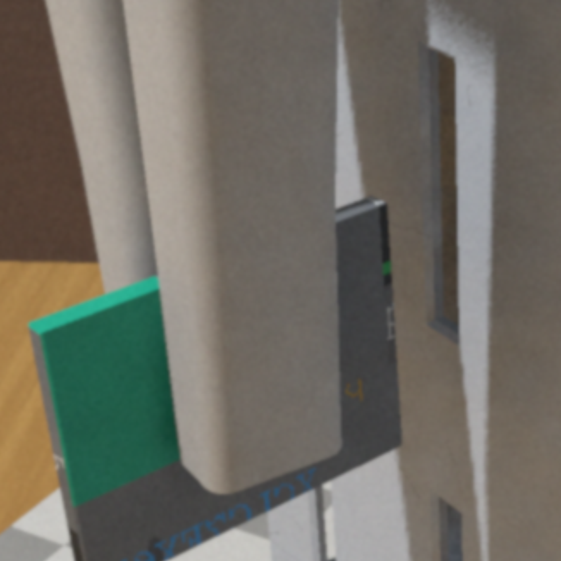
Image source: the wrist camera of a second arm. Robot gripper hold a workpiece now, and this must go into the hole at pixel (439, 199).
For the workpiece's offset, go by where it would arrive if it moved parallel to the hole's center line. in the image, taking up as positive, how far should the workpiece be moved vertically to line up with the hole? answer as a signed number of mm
+8.8 mm

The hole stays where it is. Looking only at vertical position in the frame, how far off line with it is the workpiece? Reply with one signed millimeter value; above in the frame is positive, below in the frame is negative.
-8.8 mm

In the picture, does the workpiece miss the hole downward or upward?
It misses downward in the picture.

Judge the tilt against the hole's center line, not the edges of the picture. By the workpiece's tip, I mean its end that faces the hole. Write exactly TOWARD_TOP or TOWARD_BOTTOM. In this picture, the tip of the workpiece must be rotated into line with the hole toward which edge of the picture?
TOWARD_BOTTOM

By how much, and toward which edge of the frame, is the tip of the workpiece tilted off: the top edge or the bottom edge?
2° toward the top edge

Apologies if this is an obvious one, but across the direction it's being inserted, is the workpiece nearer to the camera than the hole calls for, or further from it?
further

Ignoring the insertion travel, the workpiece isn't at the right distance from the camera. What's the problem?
It's too far from the camera.

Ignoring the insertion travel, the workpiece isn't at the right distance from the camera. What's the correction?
Bring it closer to the camera.

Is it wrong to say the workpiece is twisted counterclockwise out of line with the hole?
No

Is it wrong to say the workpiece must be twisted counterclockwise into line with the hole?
Yes

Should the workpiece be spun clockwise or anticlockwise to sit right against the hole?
clockwise

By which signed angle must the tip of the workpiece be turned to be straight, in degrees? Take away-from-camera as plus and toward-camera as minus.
-3°

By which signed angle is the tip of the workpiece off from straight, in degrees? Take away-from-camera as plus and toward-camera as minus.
+3°
